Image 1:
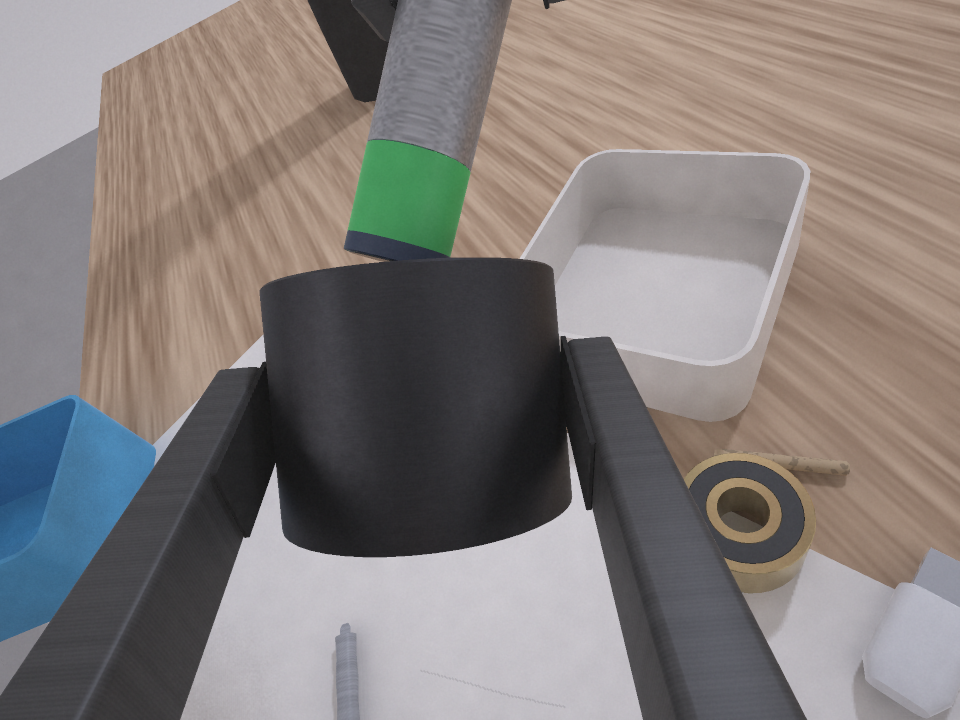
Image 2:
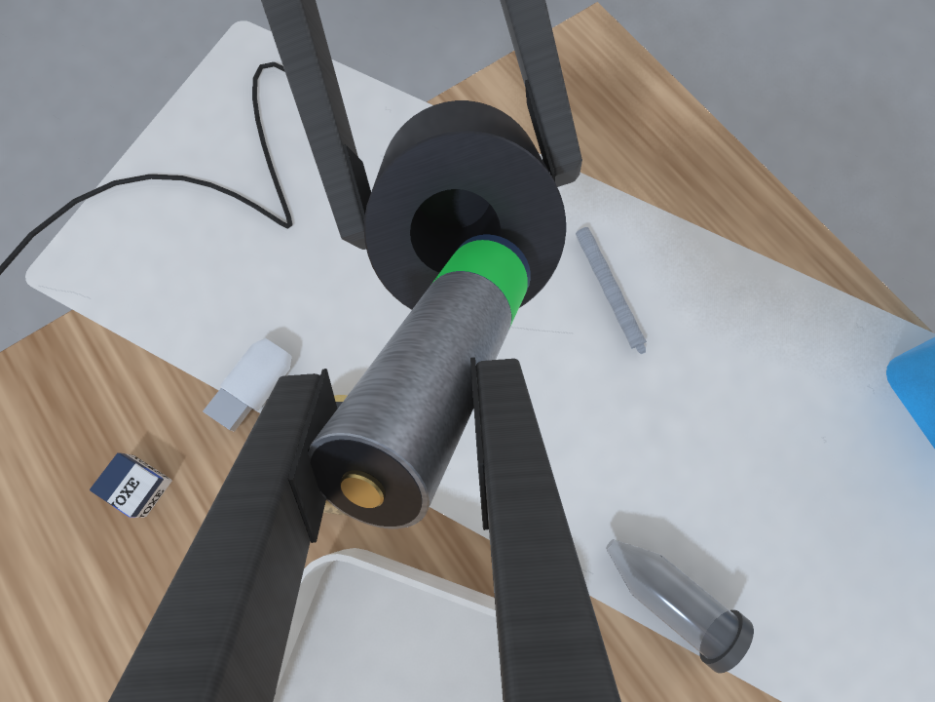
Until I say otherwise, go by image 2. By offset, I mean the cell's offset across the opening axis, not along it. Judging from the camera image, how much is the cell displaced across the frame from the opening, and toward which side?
7.1 mm toward the right
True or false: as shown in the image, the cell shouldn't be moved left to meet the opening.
False
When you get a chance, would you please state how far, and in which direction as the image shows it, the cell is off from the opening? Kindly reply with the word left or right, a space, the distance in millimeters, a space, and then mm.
right 7.1 mm
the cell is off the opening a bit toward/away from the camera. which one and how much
away, 8.1 mm
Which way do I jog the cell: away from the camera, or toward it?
toward
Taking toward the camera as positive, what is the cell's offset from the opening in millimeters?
-8.1 mm
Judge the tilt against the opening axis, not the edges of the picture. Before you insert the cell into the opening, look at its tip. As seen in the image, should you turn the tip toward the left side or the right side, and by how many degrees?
The left side, 19 degrees
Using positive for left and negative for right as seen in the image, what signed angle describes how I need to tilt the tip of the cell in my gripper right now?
19°
